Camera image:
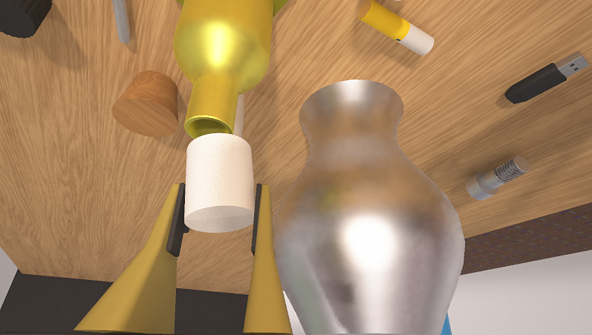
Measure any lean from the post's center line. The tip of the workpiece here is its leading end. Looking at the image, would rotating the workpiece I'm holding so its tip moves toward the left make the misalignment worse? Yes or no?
Yes

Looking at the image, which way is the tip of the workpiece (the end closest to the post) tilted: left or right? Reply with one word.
left

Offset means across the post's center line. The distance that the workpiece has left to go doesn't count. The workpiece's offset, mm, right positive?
4.8 mm

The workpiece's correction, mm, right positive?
-4.8 mm

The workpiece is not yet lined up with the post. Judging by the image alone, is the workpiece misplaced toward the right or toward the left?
Toward the right

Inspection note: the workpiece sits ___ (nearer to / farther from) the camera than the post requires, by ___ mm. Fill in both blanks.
Farther from, 3.9 mm

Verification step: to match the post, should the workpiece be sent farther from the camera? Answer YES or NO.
NO

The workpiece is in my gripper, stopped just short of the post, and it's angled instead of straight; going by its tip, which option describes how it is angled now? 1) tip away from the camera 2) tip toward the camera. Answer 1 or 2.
1
